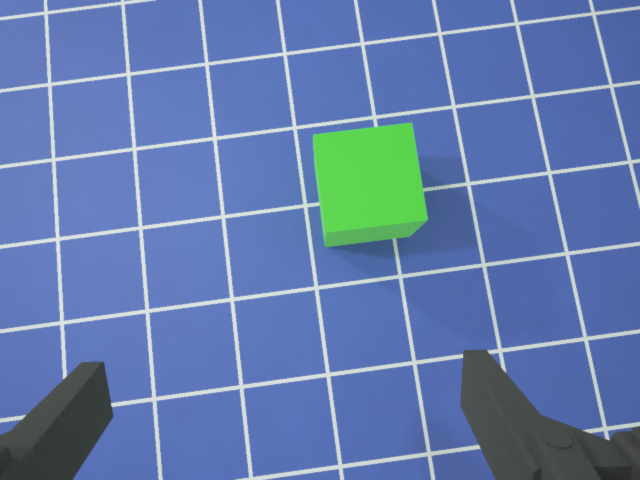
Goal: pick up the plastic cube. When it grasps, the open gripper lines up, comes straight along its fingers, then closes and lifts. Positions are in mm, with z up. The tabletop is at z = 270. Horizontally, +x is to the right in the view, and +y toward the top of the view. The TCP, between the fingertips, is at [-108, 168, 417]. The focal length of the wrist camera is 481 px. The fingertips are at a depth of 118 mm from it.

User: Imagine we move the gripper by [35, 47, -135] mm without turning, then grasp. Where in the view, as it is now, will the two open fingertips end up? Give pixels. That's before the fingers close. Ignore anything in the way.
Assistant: [289, 261] and [451, 256]

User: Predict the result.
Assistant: The fingers miss it, and close on air.
